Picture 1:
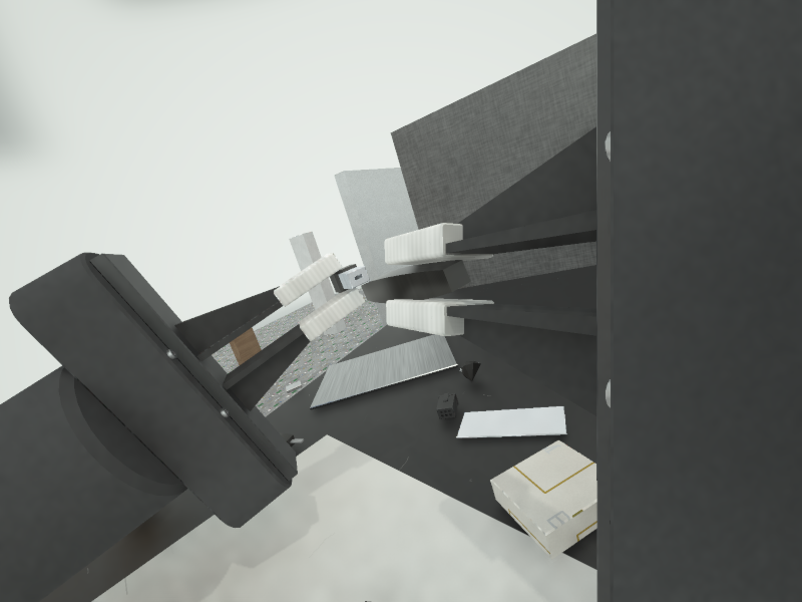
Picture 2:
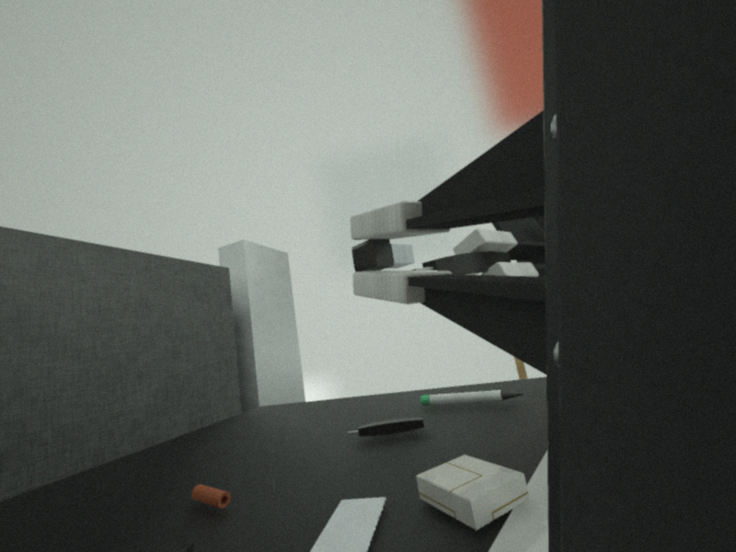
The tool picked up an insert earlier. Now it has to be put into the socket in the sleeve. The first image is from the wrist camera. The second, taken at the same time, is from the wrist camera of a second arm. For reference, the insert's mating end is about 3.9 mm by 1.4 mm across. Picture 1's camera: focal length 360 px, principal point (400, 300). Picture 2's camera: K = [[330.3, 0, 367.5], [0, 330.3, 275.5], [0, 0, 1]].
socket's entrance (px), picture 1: (358, 277)
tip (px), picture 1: (362, 290)
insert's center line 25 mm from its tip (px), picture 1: (384, 287)
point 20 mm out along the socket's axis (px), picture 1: (376, 275)
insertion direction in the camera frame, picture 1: [-0.48, -0.03, 0.88]
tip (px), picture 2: (412, 270)
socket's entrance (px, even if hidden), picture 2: (405, 256)
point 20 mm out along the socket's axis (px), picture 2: (436, 257)
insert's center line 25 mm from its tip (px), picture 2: (449, 266)
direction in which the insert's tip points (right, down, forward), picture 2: [-0.76, 0.09, -0.64]
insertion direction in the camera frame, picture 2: [-0.78, 0.02, -0.63]
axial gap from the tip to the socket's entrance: 1.5 mm
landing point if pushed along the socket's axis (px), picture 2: (410, 271)
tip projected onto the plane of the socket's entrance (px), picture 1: (361, 290)

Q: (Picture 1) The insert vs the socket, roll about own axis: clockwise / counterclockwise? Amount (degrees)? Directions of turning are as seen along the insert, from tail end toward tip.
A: Hard to tell from this view: probably between 20.0° clockwise and 11.0° counterclockwise. I'd look again from closer, or from another side.

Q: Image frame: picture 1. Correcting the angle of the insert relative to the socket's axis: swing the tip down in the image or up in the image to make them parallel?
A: up

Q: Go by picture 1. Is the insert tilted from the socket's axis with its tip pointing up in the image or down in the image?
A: down

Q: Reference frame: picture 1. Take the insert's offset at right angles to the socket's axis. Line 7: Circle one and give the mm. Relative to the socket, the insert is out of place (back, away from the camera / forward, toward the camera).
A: Back, away from the camera, 0.8 mm

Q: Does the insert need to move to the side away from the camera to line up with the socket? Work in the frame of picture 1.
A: No

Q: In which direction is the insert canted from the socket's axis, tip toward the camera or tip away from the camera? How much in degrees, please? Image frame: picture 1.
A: 1.3° away

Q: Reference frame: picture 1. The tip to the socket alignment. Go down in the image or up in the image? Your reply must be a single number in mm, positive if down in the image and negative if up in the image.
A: -6.5

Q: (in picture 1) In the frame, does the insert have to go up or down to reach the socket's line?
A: It has to go up in the frame.

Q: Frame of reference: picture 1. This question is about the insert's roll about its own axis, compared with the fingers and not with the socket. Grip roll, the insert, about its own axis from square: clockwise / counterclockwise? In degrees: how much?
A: Can't tell exactly from this view: somewhere between 13.0° counterclockwise and 44.0° counterclockwise. I'd look again from closer, or from another side.

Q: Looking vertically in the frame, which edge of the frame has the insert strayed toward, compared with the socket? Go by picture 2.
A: The bottom edge

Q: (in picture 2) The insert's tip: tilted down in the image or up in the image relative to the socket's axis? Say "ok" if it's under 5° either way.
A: ok

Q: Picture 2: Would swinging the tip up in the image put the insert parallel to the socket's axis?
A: yes
